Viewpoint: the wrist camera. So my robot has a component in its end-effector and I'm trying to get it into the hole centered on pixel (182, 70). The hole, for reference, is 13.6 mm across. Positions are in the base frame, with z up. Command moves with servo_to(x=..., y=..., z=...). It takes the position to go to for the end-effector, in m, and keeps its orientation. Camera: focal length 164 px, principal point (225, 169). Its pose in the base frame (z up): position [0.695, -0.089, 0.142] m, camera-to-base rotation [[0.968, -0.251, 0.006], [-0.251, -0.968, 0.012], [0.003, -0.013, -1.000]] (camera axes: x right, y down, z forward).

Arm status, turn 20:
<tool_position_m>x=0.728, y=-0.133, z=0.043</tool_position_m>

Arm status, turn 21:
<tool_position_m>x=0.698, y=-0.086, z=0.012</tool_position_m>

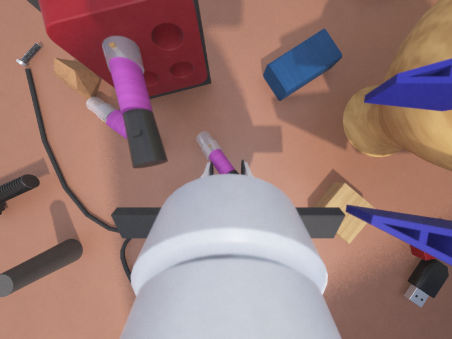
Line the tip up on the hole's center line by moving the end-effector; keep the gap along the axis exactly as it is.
servo_to(x=0.700, y=-0.086, z=0.053)

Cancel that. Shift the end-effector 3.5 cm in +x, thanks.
servo_to(x=0.733, y=-0.086, z=0.012)

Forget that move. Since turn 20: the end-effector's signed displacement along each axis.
x=-0.030, y=0.047, z=-0.031

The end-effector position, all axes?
x=0.698, y=-0.086, z=0.012
